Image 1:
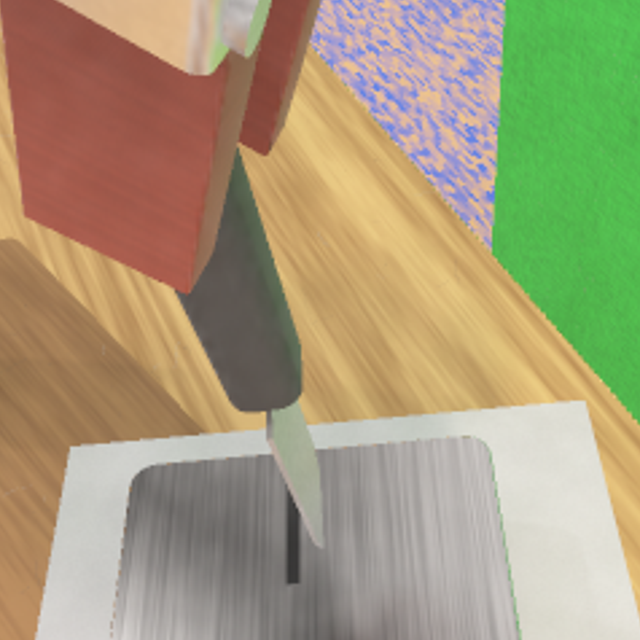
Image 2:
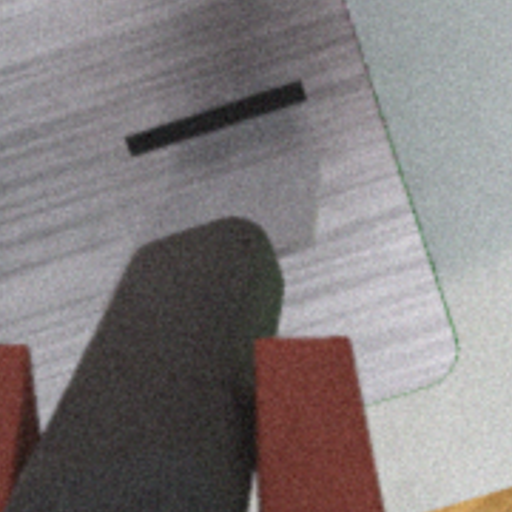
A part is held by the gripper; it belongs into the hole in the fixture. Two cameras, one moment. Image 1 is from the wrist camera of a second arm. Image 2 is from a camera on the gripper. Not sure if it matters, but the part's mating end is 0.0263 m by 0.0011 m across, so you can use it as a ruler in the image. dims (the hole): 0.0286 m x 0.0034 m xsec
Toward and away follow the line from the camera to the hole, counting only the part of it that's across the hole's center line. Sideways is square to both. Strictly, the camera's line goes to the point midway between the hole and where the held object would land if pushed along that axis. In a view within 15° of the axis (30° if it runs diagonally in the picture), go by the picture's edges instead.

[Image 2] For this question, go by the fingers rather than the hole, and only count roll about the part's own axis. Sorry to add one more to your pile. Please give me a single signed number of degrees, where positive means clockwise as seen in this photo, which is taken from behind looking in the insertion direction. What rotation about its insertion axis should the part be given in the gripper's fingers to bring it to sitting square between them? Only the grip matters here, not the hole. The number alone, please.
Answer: 18.8

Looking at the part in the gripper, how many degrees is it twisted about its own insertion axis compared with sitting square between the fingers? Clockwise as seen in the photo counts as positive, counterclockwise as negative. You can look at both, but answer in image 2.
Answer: -18.8°

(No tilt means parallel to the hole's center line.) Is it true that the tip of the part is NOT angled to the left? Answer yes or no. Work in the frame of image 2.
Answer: yes

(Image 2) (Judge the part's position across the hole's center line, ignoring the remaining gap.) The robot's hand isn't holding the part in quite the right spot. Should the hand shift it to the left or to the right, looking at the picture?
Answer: It should shift it to the left.

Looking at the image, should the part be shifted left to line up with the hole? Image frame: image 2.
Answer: Yes

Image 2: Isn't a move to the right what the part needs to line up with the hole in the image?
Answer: No

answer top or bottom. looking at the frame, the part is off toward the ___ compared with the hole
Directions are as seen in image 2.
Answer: bottom

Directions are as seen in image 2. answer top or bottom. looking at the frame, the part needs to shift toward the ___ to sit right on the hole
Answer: top

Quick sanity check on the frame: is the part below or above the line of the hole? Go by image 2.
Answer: Below
